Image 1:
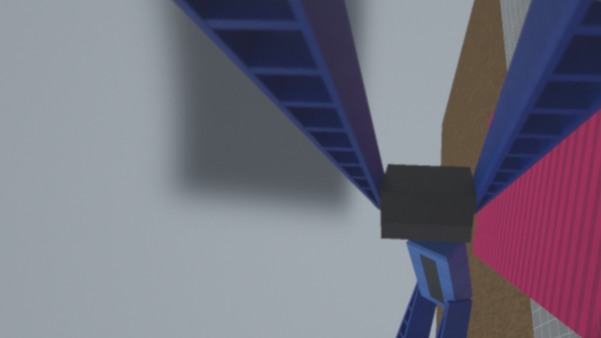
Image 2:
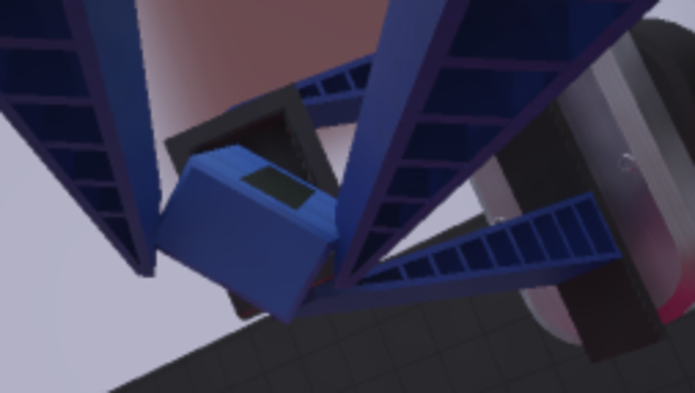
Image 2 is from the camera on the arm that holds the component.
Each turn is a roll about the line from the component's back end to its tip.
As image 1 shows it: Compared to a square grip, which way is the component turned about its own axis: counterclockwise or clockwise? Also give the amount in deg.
Counterclockwise, 25°
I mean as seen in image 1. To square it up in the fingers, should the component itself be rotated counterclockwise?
No
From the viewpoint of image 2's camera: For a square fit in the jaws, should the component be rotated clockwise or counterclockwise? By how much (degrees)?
Counterclockwise, 25°
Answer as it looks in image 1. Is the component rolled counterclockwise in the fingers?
Yes
